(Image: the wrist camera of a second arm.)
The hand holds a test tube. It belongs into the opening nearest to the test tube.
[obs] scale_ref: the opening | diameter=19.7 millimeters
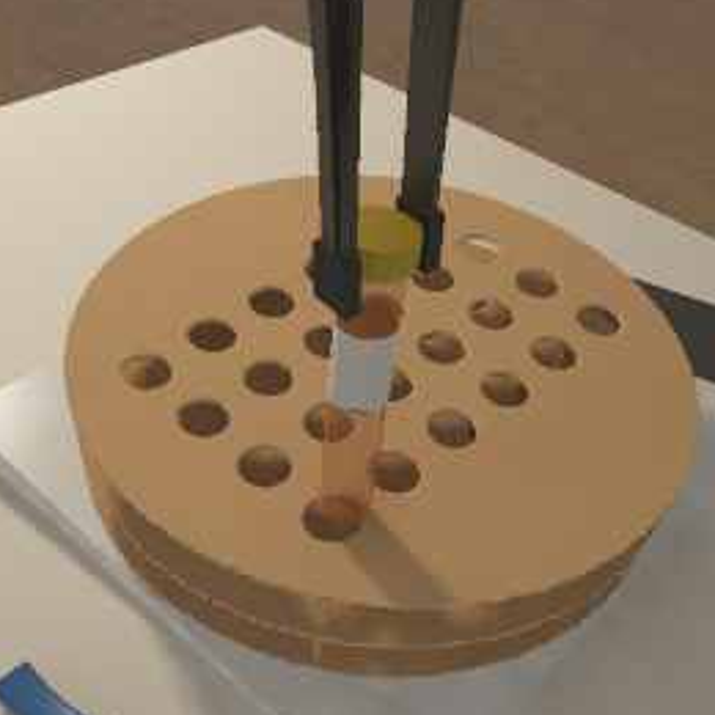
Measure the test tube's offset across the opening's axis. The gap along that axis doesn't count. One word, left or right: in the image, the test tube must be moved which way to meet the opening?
left

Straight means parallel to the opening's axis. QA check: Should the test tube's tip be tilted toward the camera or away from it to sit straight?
The tip should be tilted 3° away from the camera.

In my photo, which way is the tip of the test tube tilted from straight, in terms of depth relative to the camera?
Toward the camera

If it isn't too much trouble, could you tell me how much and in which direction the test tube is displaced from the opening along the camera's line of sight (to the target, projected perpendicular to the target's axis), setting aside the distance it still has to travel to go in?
4 mm away from the camera

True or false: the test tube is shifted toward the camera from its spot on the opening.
False

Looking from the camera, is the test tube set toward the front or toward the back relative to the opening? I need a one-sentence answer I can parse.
It is set toward the back.
